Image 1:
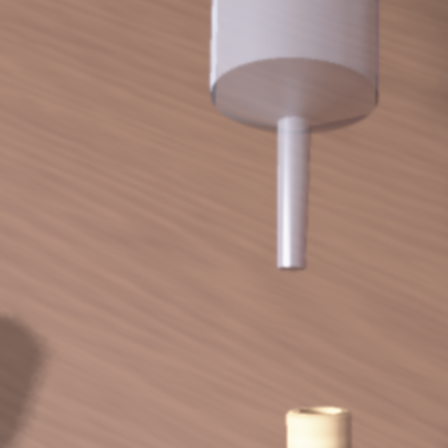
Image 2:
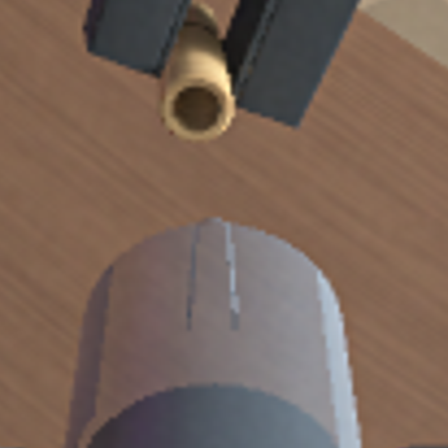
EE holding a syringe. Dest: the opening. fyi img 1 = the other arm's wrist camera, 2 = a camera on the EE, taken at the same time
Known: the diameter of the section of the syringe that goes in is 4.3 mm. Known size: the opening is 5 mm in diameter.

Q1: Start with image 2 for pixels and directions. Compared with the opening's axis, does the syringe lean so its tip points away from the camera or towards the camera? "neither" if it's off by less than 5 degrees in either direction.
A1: neither

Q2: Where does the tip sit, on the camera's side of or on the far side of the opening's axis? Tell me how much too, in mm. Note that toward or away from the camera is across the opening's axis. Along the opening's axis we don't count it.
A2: 7 mm to the far side

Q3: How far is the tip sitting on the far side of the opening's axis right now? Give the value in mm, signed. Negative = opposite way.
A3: +7

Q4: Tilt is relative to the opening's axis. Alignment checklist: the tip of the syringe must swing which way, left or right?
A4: left

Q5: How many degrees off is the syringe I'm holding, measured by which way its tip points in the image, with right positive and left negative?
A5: 3°
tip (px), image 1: (291, 268)
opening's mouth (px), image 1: (319, 410)
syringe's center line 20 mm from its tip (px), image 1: (294, 112)
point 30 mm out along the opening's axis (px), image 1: (317, 149)
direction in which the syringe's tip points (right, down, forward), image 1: [-0.02, 1.00, -0.06]
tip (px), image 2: (212, 233)
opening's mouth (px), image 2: (196, 109)
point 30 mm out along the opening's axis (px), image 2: (209, 212)
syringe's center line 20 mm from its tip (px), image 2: (212, 329)
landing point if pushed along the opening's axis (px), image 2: (204, 174)
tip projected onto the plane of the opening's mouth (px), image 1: (292, 404)

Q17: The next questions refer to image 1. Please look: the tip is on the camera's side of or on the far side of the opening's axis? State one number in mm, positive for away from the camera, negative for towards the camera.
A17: +6

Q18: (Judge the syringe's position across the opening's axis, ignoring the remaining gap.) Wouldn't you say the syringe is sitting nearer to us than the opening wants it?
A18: No
